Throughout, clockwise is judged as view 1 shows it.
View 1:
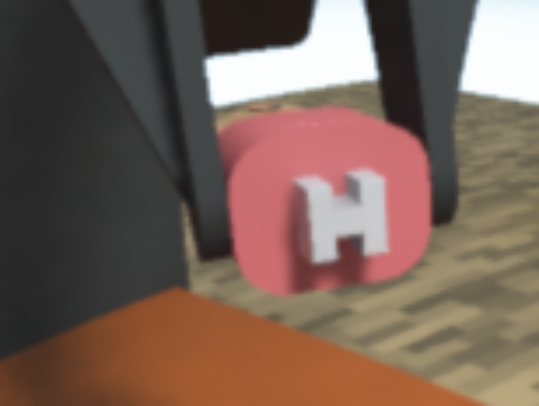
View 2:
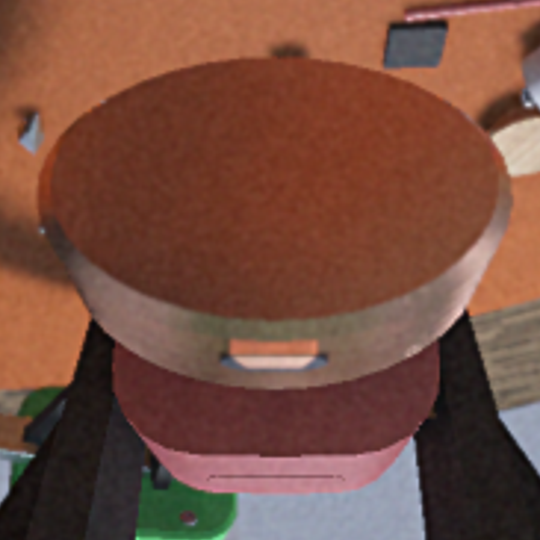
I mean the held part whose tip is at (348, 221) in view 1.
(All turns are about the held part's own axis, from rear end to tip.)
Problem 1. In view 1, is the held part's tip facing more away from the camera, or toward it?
Toward

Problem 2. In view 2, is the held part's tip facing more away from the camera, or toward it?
Away
